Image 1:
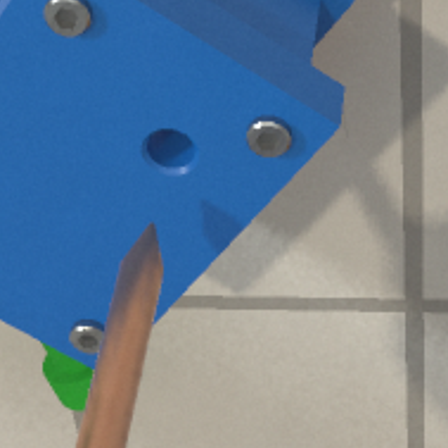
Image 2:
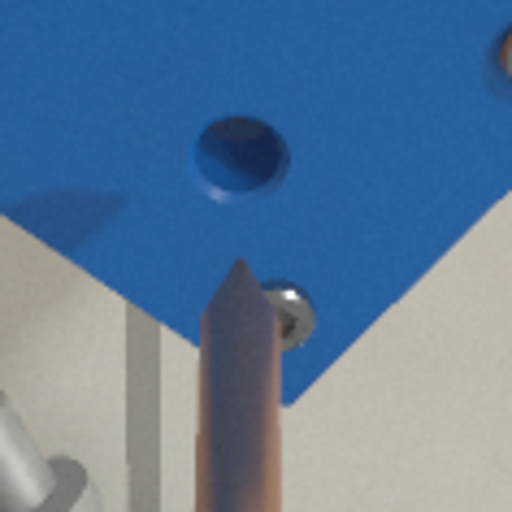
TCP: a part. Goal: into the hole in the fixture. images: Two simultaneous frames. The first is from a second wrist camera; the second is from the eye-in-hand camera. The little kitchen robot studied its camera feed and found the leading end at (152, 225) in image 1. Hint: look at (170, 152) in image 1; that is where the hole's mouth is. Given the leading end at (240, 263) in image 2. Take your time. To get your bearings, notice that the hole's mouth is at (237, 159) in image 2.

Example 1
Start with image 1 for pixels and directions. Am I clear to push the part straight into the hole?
Yes. It's lined up and straight, so slide it straight in.
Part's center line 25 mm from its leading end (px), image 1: (111, 401)
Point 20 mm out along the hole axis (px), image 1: (141, 276)
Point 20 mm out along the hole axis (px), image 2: (236, 336)
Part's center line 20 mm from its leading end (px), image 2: (238, 462)
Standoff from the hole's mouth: 12.3 mm
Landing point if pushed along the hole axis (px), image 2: (240, 158)
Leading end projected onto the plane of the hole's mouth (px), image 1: (169, 151)

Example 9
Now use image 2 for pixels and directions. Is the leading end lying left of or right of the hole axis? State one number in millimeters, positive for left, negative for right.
-0.2
